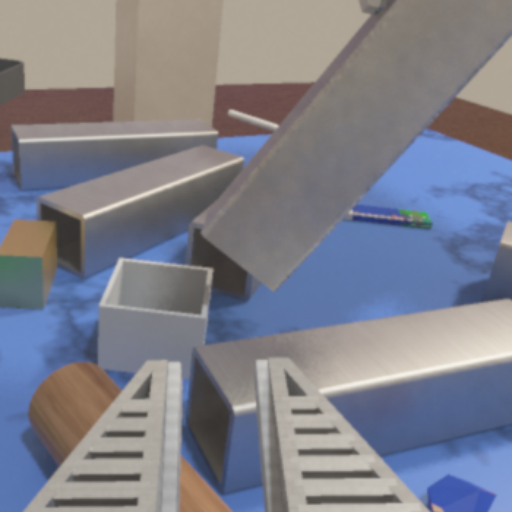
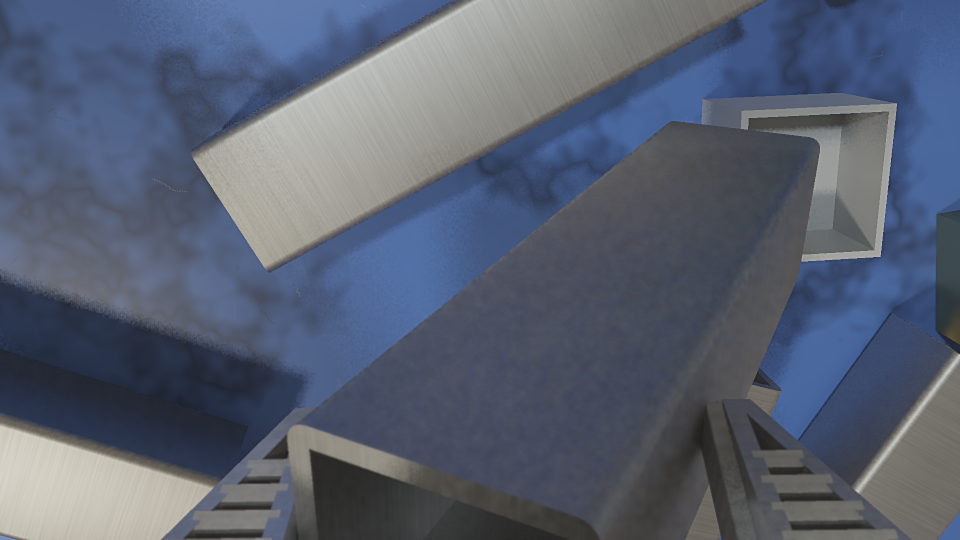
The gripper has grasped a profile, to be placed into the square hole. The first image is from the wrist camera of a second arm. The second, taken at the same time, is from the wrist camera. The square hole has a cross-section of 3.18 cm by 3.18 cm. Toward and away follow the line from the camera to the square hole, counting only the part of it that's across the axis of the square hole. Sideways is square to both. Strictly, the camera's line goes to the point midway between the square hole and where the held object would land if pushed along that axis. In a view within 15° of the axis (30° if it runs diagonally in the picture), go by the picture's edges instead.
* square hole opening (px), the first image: (159, 285)
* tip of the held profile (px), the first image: (240, 249)
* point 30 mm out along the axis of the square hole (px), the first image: (164, 206)
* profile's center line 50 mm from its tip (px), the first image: (344, 129)
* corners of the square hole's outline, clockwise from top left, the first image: (123, 260), (208, 270), (201, 315), (104, 303)
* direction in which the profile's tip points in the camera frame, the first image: [-0.61, 0.72, 0.32]
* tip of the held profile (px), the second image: (730, 202)
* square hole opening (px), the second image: (813, 186)
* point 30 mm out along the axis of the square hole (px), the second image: (886, 217)
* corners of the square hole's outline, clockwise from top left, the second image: (748, 118), (889, 111), (874, 250), (740, 258)
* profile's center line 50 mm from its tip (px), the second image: (657, 301)
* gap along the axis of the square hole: 18.3 mm
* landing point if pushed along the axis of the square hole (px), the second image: (700, 184)
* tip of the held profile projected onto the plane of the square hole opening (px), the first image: (234, 297)
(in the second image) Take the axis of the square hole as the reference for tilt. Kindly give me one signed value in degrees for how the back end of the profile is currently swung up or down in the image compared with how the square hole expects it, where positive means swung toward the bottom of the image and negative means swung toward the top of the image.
+20°
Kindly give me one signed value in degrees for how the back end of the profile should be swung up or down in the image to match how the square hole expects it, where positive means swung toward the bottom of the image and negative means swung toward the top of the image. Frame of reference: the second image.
-20°
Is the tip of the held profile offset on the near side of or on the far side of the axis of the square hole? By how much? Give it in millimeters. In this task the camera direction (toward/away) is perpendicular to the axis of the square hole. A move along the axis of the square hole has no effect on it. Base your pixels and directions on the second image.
near side, 24.0 mm
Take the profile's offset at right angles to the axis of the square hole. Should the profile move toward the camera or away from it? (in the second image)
away
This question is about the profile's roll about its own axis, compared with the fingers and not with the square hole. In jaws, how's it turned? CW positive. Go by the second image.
+3°
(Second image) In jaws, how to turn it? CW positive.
-3°
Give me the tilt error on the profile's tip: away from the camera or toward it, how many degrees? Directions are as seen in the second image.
Away from the camera, 28°
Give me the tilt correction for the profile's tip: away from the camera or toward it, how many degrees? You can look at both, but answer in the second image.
Toward the camera, 28°
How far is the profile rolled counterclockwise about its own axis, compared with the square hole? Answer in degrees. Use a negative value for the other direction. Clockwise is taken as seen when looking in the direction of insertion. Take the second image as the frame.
-4
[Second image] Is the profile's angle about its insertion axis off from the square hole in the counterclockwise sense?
No.
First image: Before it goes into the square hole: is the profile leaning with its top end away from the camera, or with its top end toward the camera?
away
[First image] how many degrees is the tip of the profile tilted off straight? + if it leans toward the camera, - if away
+5°
